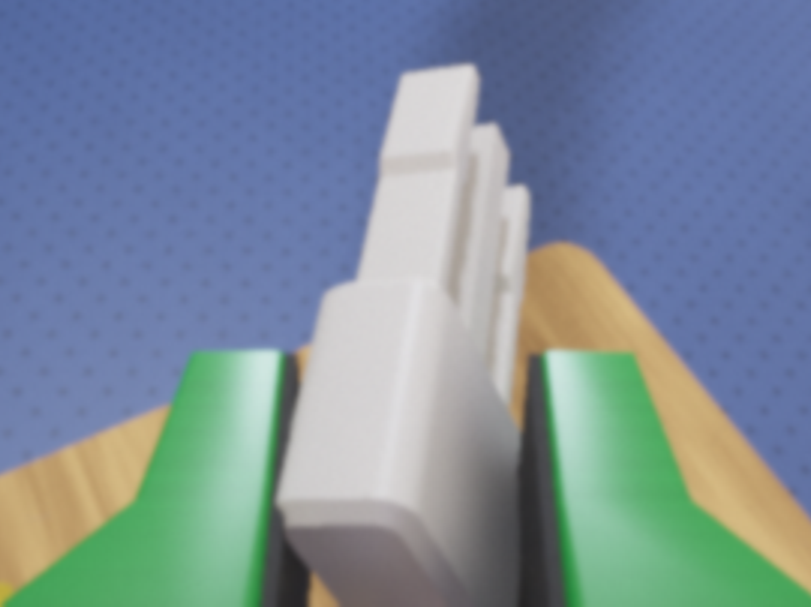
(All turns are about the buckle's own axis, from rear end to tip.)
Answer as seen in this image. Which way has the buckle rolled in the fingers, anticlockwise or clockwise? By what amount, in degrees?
anticlockwise, 19.3°
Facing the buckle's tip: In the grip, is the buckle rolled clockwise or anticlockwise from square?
clockwise
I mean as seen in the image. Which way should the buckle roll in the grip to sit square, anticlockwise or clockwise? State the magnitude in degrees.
clockwise, 19.3°
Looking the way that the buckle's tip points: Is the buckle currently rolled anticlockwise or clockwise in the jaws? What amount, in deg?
anticlockwise, 19.3°
